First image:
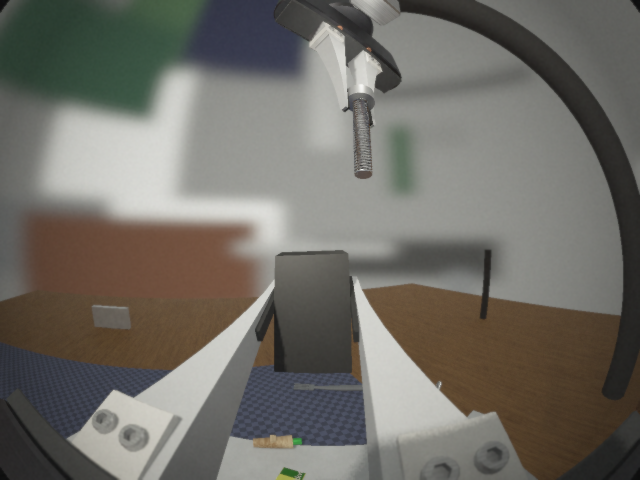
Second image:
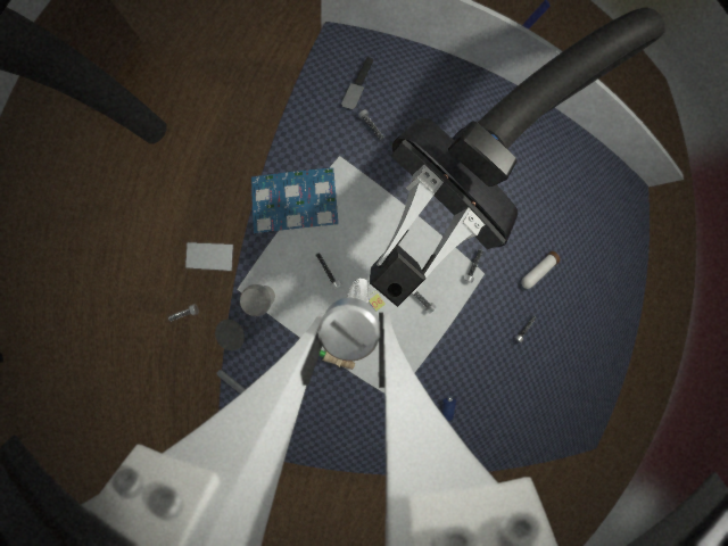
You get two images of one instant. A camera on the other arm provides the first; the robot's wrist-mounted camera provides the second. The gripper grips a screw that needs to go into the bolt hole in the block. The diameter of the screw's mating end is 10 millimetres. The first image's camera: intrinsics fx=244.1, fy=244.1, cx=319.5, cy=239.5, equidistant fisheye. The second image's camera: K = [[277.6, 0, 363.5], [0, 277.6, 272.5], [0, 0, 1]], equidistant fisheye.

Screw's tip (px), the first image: [363, 175]
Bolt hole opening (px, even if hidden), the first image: [311, 262]
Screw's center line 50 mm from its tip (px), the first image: [360, 107]
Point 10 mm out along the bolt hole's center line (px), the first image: [310, 241]
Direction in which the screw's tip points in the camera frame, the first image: [-0.05, 0.97, -0.24]
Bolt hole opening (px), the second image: [394, 290]
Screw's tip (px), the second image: [361, 287]
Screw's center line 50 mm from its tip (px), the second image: [352, 320]
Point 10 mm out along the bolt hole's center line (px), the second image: [395, 295]
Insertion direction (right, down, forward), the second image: [0.05, -0.29, 0.96]
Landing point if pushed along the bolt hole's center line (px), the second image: [365, 264]
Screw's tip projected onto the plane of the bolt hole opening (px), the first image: [371, 260]
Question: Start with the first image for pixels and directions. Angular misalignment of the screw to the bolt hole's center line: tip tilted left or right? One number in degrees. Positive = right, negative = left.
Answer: -4.0
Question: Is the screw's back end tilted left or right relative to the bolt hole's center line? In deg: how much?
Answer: Right, 4.0°
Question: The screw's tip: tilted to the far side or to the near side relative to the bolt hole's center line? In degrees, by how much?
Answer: Far side, 4.3°
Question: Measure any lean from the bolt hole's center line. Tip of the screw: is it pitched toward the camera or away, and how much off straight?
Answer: Away, 4.3°
